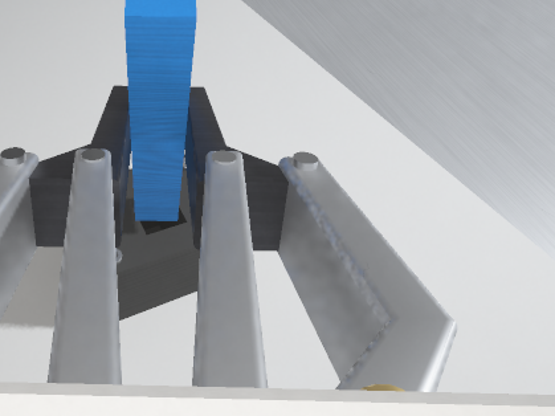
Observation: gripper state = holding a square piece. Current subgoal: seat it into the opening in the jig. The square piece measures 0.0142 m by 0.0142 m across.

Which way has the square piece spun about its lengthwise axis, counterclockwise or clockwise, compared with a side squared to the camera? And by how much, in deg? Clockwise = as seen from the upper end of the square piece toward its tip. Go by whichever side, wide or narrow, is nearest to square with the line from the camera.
0°

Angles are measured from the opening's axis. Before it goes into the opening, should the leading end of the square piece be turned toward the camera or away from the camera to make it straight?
toward

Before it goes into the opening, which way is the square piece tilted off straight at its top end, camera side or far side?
Camera side

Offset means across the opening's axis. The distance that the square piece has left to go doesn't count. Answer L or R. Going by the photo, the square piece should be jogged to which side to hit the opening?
R

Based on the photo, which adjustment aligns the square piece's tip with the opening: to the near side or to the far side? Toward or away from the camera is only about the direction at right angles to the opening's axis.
far side

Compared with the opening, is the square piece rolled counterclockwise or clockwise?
clockwise
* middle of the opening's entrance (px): (157, 210)
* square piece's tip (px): (156, 201)
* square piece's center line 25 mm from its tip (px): (157, 162)
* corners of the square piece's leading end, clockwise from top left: (136, 183), (177, 184), (177, 221), (135, 220)
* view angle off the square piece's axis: 28°
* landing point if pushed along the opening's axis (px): (153, 217)
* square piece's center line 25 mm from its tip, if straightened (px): (166, 155)
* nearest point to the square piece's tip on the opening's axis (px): (161, 194)
